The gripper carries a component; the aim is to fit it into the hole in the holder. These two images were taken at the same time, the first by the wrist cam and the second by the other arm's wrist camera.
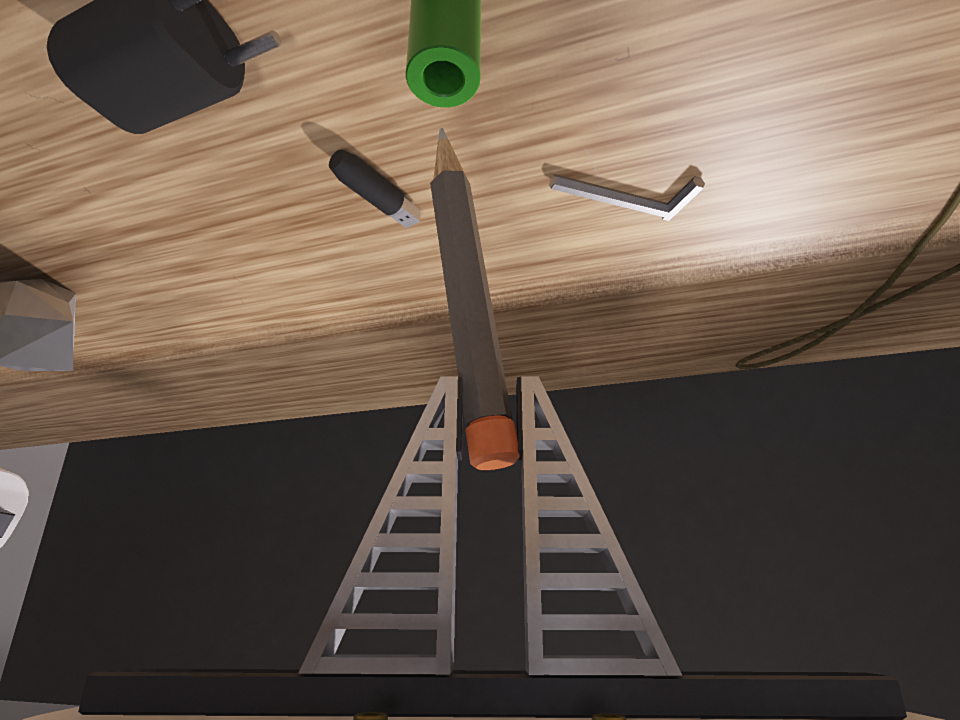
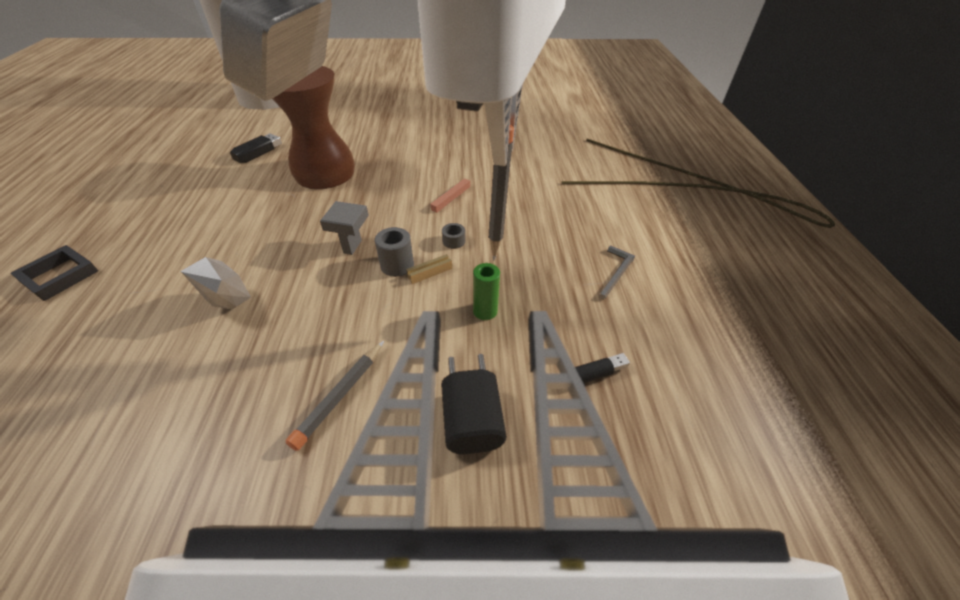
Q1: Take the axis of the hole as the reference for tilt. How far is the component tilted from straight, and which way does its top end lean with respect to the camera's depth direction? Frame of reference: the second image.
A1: 8.7 degrees, top end away from the camera

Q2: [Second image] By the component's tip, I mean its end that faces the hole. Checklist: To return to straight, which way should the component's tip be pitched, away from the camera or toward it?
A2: The tip should be pitched 8.7° away from the camera.

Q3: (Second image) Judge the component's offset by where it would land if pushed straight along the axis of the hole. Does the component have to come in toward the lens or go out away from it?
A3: out

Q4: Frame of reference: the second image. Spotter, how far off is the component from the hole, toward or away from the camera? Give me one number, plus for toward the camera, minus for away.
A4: +1.4 mm

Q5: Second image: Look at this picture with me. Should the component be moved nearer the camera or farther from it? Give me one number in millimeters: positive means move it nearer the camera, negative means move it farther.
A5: -1.4 mm

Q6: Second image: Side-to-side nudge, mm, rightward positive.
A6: -4.5 mm

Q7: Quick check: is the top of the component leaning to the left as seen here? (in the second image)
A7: No.

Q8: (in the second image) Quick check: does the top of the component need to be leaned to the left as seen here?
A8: Yes.
